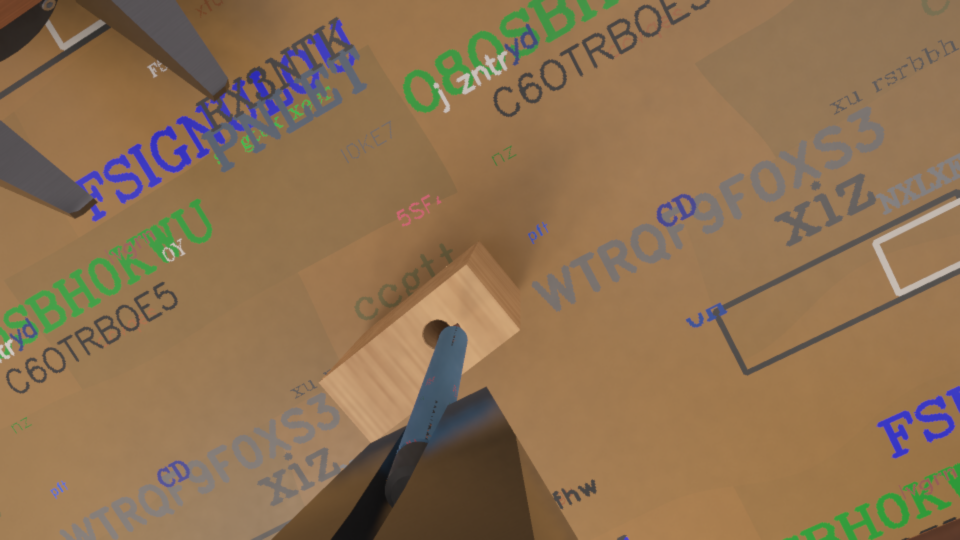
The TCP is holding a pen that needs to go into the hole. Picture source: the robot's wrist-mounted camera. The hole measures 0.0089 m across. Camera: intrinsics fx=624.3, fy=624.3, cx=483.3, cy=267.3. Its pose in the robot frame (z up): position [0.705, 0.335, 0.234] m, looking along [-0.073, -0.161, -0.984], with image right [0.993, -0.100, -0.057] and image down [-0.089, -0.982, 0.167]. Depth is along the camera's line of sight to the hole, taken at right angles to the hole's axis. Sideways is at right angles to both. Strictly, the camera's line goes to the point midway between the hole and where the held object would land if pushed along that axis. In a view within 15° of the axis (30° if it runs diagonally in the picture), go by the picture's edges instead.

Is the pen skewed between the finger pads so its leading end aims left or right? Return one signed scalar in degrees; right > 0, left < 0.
-3
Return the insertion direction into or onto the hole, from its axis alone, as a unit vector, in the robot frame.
[0.00, 0.00, -1.00]
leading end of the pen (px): (457, 324)
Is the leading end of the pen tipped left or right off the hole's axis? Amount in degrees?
left, 1°
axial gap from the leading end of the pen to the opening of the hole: 2.2 mm
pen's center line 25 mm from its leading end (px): (451, 348)
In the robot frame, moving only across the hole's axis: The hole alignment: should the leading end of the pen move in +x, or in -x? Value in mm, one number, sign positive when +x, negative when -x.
-6.4
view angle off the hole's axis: 17°
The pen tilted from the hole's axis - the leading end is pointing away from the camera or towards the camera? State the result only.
away
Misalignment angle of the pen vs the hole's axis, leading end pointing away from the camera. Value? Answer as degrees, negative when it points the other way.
2
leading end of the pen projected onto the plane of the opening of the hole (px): (458, 322)
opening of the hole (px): (438, 334)
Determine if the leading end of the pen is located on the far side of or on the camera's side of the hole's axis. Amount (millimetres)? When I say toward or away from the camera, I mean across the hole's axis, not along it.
camera's side, 5.8 mm
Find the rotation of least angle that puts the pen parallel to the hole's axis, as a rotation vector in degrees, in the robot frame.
[1, -2, 0]
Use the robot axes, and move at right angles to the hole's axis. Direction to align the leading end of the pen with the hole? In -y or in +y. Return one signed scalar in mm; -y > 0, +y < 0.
3.1
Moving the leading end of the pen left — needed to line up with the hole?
yes
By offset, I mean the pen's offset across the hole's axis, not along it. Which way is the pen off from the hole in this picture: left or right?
right
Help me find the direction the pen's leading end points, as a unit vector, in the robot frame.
[-0.04, -0.01, -1.00]
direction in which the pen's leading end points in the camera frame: [0.02, -0.15, 0.99]
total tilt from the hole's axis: 2°
